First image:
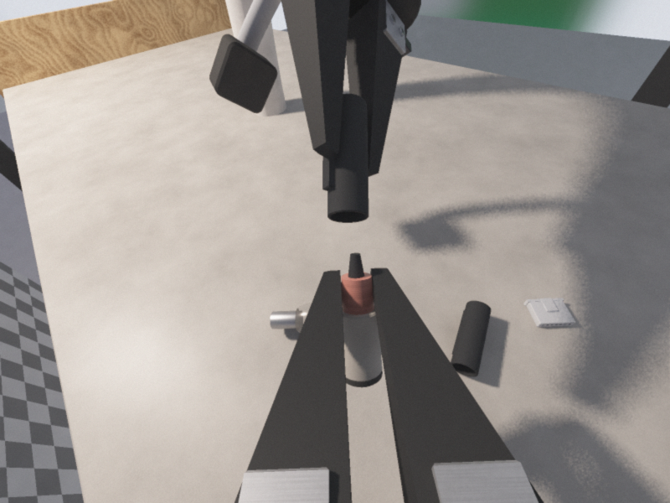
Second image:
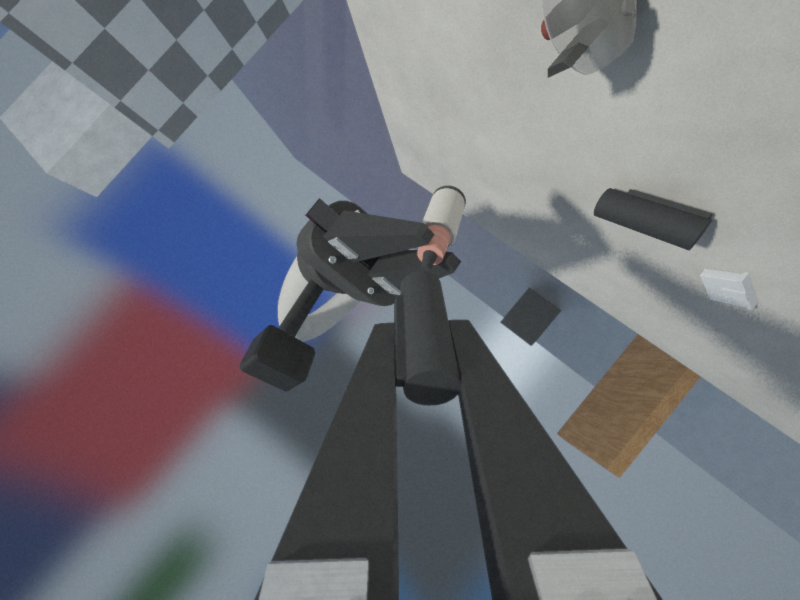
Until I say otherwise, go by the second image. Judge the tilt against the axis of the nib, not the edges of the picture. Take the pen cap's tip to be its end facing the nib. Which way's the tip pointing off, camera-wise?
Away from the camera.
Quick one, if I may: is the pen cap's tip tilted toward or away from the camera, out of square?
Away
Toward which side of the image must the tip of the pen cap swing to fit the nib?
Right
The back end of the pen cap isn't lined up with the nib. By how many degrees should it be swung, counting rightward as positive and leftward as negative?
-15°
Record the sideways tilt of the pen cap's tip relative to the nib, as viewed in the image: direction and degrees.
Left, 15°
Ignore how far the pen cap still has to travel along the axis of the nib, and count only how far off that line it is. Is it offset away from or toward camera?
Toward
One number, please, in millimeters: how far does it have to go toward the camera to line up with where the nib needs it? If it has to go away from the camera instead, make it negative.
-4.3 mm
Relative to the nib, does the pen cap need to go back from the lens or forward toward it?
Back from the lens, 4.3 mm.
